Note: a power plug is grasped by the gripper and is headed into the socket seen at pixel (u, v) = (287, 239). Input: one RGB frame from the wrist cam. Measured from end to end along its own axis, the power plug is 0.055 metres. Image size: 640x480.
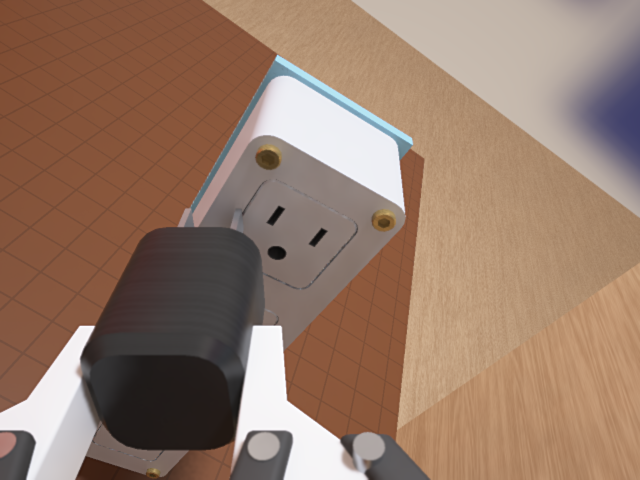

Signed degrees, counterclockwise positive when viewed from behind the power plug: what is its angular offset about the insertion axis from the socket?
+32
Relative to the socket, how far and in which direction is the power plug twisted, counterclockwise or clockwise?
It's twisted 32° counterclockwise.
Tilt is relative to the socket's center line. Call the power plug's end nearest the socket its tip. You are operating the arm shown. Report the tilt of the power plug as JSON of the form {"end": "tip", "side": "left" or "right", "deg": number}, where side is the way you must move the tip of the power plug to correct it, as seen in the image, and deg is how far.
{"end": "tip", "side": "right", "deg": 2}
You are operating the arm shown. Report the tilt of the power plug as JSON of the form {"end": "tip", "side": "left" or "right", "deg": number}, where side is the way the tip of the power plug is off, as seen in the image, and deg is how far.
{"end": "tip", "side": "left", "deg": 2}
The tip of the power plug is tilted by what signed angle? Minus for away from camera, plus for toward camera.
-7°
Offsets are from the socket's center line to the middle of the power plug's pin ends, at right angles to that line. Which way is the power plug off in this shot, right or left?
It's off to the left.
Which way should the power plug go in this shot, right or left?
It should go right.
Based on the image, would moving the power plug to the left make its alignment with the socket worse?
Yes
